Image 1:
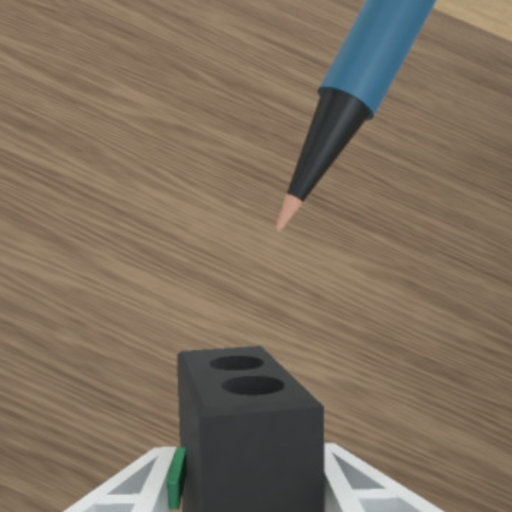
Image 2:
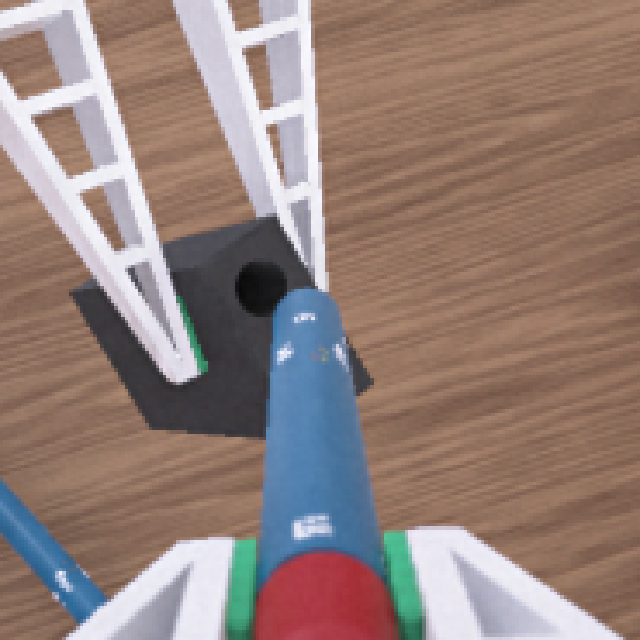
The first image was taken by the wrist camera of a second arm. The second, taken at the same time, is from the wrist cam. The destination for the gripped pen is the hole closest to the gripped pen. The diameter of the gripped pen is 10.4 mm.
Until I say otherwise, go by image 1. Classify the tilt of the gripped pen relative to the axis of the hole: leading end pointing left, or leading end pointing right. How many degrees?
left, 29°
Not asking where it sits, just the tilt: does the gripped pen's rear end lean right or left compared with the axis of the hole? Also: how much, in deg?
right, 29°
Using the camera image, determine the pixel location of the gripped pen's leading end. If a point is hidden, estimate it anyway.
(277, 229)
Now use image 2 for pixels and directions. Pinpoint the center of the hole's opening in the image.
(261, 287)
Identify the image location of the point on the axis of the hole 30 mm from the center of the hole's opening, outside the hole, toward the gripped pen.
(336, 276)
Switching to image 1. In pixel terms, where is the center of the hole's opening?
(253, 384)
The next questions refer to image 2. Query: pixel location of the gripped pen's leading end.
(306, 291)
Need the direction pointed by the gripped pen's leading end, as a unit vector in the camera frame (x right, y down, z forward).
[0.02, -0.05, 1.00]
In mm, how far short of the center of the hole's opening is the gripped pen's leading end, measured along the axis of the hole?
26.7 mm
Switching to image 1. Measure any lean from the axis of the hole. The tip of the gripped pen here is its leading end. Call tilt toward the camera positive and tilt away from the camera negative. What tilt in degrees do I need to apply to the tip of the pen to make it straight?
-6°
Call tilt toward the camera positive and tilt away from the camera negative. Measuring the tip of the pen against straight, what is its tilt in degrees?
+6°
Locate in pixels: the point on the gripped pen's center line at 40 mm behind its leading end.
(391, 17)
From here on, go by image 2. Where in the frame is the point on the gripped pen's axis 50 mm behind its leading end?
(310, 363)
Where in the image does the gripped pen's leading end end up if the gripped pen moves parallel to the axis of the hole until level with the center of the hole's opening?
(242, 300)
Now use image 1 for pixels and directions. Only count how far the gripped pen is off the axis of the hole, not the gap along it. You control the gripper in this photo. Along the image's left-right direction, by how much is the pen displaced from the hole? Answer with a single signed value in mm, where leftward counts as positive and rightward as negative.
-4.7 mm
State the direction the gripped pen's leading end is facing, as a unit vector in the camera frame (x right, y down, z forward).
[-0.47, 0.88, 0.04]
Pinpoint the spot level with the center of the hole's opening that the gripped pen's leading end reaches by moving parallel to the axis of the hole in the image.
(280, 383)
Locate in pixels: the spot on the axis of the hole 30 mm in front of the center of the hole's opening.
(249, 210)
